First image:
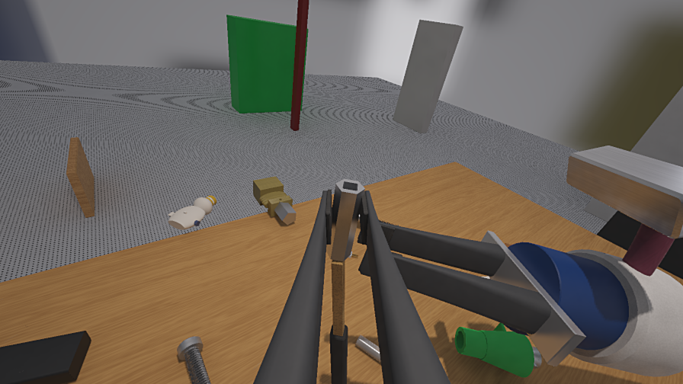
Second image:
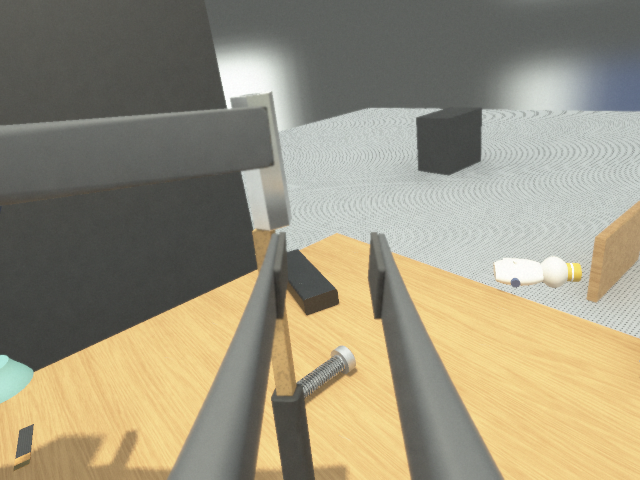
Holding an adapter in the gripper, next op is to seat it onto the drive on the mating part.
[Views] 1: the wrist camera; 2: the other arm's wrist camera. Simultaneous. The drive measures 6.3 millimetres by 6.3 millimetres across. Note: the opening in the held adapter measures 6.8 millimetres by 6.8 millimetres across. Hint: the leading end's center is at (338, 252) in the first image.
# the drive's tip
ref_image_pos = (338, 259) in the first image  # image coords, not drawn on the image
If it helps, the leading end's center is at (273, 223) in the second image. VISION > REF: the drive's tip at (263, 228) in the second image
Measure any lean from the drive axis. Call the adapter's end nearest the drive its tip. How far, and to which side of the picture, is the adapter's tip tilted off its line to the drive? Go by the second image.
2.1° to the right

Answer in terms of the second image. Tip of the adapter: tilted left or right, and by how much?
Right by 2.1°

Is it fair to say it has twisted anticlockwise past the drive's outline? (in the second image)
Yes

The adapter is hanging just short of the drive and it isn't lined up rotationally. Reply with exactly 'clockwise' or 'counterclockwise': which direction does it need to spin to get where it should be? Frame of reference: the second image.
clockwise

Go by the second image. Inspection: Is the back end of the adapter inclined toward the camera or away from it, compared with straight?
The back end is inclined 7.8° toward the camera.

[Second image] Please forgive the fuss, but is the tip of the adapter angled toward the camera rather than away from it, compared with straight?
No
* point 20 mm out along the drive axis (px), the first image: (338, 229)
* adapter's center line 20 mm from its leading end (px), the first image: (343, 224)
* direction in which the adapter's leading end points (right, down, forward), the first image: [-0.14, 0.84, 0.52]
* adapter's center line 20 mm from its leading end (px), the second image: (263, 166)
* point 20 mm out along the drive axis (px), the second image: (255, 169)
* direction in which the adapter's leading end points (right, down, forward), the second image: [0.12, 0.92, 0.38]
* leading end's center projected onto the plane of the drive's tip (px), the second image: (274, 226)
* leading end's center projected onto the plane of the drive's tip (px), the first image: (338, 254)

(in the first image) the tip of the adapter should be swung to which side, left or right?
right

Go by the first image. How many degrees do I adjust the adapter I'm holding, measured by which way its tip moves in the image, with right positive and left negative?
7.9°
